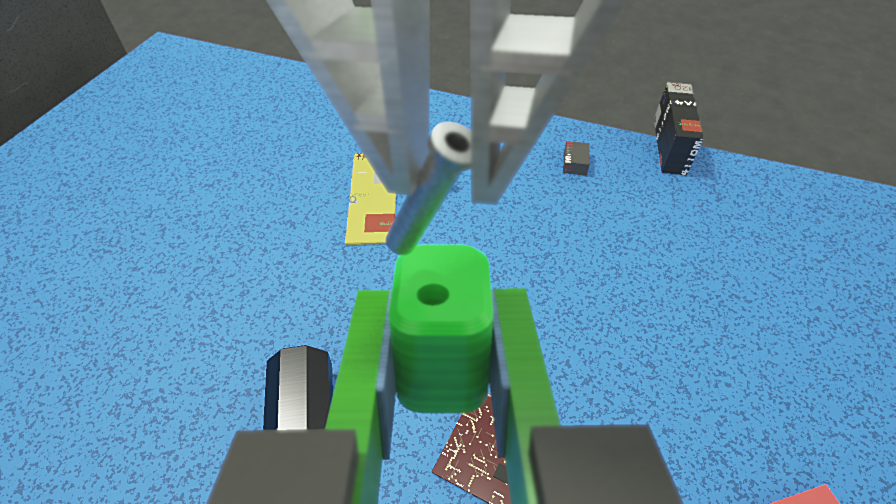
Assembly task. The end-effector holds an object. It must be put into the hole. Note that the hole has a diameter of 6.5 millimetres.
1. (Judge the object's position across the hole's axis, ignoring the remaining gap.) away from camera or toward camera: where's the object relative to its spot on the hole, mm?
away from camera, 6.9 mm

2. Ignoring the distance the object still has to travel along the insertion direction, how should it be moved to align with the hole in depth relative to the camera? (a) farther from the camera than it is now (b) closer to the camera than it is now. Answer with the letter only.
b

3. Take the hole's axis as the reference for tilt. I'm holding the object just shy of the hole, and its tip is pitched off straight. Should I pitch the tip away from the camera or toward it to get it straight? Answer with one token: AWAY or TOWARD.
TOWARD

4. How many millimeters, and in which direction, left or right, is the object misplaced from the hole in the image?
5.8 mm, left

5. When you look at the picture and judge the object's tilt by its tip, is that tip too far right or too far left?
The tip is too far left.

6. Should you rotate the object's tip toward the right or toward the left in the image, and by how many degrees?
Toward the right, 20°

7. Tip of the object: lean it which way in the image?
Right
